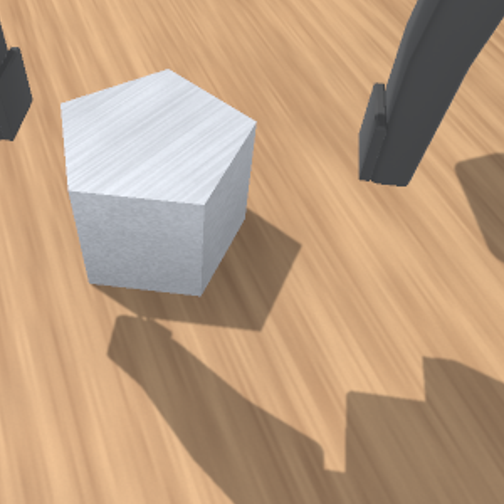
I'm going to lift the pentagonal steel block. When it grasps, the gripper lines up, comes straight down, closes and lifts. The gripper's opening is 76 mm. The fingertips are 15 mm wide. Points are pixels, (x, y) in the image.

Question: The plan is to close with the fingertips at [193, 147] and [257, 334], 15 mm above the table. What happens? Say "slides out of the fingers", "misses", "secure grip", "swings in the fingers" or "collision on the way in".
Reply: collision on the way in
